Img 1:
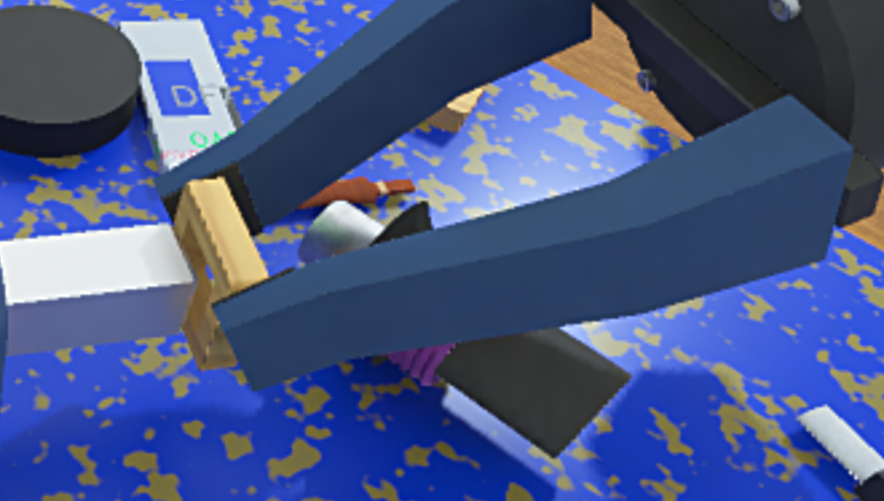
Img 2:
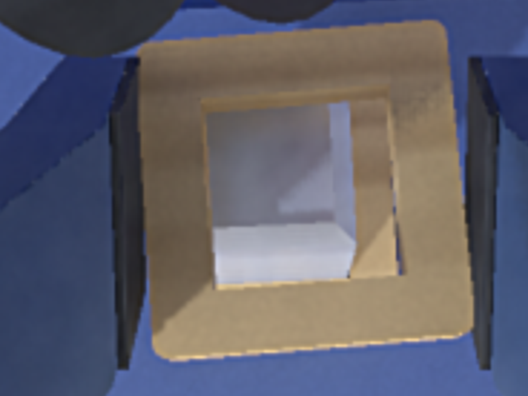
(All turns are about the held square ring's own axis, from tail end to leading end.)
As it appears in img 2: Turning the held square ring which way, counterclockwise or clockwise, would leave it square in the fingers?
Clockwise
